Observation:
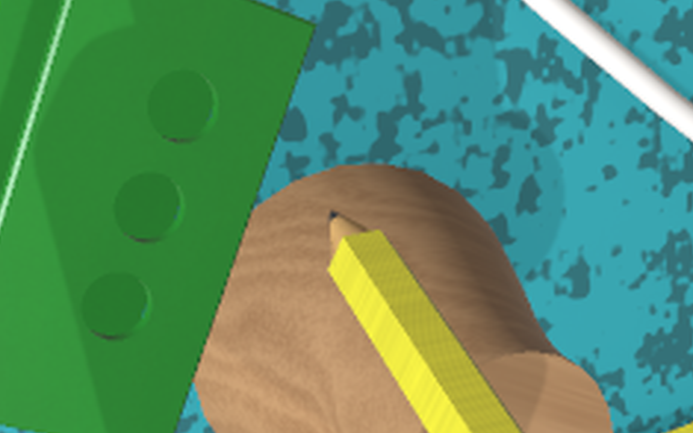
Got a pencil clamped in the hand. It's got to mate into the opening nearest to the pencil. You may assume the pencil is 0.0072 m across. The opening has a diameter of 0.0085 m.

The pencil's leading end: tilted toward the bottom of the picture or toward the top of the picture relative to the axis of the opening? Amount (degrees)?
7° up

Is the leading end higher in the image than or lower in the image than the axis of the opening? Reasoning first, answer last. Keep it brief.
Leading end at (332, 214), opening at (183, 106)
Gap along the axis ≈ 42.4 mm
Pushed straight in, it lands at (189, 113)
Its miss has a component of 7.7 px toward the bottom of the picture
Scale that way ≈ 8.66 px/mm
Offset = 7.7 / 8.66 = 0.9 mm
So: lower

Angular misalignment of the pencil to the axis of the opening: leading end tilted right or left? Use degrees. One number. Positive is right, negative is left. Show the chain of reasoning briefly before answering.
Leading end at (332, 214)
30 mm back along its center line: (424, 353)
If it were straight, that would be at (466, 307)
The difference has a component of 43.0 px left
At about 10.5 px/mm, that's 43.0 / 10.5 = 4.1 mm
Its rear end leans asin(4.1 / 30) = 8° that way, so its leading end points right
So: 8

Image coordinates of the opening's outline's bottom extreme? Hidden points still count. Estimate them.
(188, 142)

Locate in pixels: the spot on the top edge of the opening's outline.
(178, 70)

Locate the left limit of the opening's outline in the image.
(147, 112)

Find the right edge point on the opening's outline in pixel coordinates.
(218, 101)

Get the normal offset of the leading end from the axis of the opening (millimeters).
1.1
